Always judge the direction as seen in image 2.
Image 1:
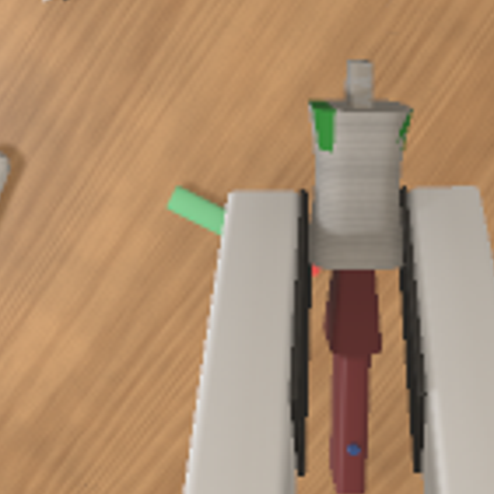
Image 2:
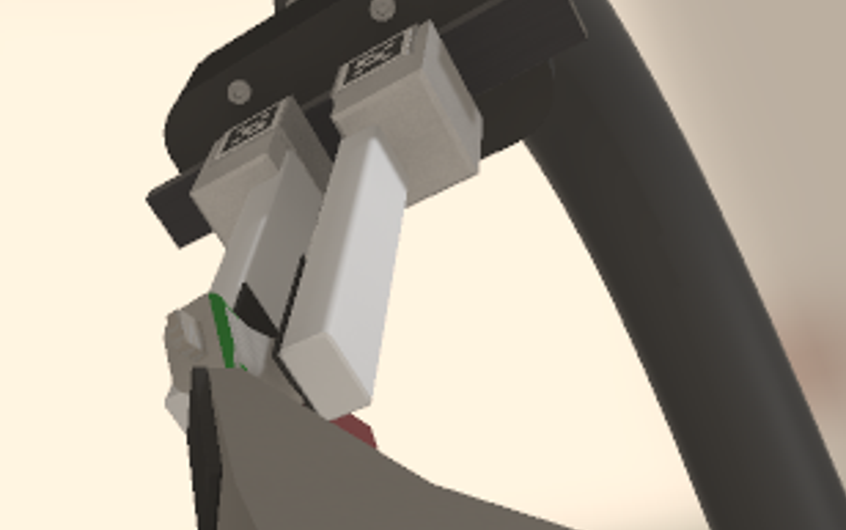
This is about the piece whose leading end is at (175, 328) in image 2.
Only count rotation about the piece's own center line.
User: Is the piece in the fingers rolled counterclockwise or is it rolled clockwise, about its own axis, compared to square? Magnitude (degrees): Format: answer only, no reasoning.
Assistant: counterclockwise, 7.0°

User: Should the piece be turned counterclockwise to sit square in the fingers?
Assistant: no
